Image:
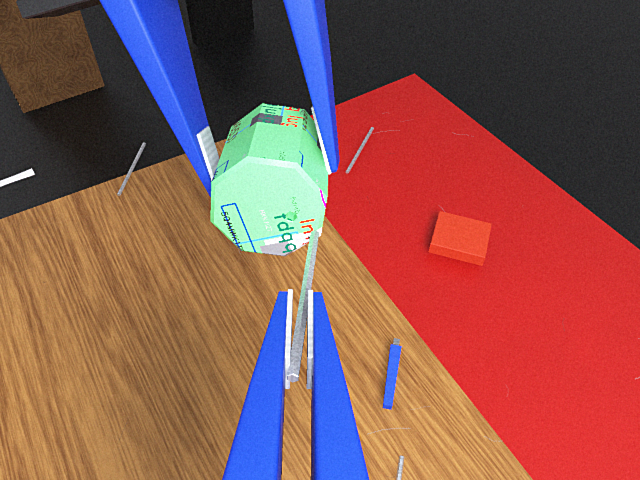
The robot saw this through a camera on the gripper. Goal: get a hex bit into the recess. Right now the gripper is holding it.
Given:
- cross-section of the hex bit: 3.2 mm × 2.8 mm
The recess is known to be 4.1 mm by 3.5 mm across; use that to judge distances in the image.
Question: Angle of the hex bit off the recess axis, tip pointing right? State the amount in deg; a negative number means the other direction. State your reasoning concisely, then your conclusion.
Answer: Tip at x=314, y=233
50 mm back along its center line: x=299, y=335
If it were straight, that would be at x=307, y=341
The difference has a component of 8.9 px left
At about 3.73 px/mm, that's 8.9 / 3.73 = 2.4 mm
Its rear end leans asin(2.4 / 50) = 3° that way, so its tip points right
Answer: +3
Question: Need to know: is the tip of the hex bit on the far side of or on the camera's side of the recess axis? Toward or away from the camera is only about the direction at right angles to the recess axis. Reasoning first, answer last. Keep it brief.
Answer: Tip at x=314, y=233, recess at x=291, y=216
Gap along the axis ≈ 2.5 mm
Pushed straight in, it lands at x=315, y=229
Its miss has a component of 9.7 px away from the camera
Scale that way ≈ 2.42 px/mm
Offset = 9.7 / 2.42 = 4.0 mm
Answer: Far side
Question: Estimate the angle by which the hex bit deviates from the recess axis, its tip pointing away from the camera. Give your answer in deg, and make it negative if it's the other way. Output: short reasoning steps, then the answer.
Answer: Tip at x=314, y=233
50 mm back along its center line: x=299, y=335
If it were straight, that would be at x=307, y=341
The difference has a component of 4.6 px towards the camera
At about 2.63 px/mm, that's 4.6 / 2.63 = 1.7 mm
Its rear end leans asin(1.7 / 50) = 2° that way, so its tip points away from the camera
Answer: +2
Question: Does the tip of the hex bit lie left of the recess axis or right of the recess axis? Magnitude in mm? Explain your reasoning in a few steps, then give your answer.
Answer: Tip at x=314, y=233, recess at x=291, y=216
Gap along the axis ≈ 2.5 mm
Pushed straight in, it lands at x=315, y=229
Its miss has a component of 25.0 px right
Scale that way ≈ 2.94 px/mm
Offset = 25.0 / 2.94 = 8.5 mm
Answer: Right, 8.5 mm
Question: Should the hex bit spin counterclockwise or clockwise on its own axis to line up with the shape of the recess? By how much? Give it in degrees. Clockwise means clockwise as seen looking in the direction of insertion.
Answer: Unclear from this view: somewhere between 4° counterclockwise and 35° counterclockwise. A closer look or another angle would help.
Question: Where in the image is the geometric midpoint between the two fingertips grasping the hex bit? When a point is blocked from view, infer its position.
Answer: x=300, y=305
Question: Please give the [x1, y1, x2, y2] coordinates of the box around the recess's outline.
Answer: [285, 212, 296, 221]
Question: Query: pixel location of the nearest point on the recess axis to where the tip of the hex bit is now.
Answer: x=290, y=221
